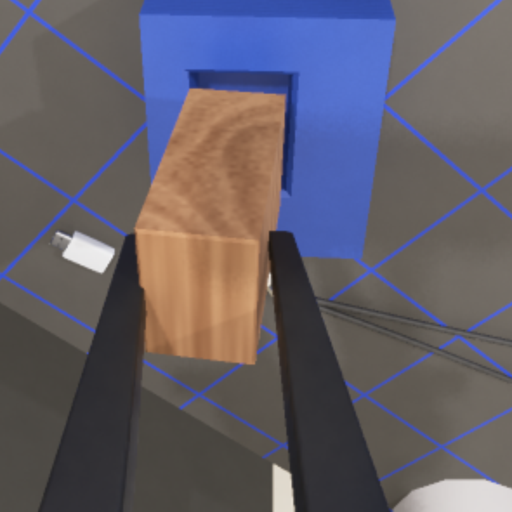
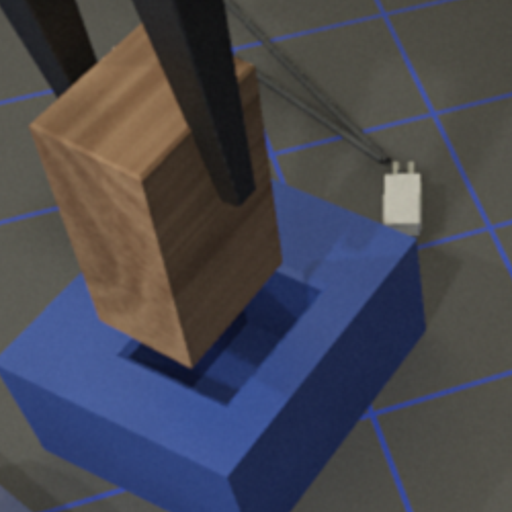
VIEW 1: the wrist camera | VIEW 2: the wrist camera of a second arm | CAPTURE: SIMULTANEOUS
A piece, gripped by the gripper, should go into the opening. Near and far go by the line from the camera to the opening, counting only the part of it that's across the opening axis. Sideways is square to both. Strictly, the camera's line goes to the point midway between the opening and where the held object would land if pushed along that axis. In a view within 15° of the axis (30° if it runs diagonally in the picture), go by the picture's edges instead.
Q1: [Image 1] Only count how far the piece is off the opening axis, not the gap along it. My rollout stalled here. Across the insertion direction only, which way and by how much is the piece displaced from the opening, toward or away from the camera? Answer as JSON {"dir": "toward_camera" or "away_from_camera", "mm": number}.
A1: {"dir": "toward_camera", "mm": 7.0}
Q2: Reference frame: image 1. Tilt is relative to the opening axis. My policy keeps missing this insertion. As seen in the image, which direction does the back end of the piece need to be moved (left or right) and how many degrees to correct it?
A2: Right, 5.3 degrees
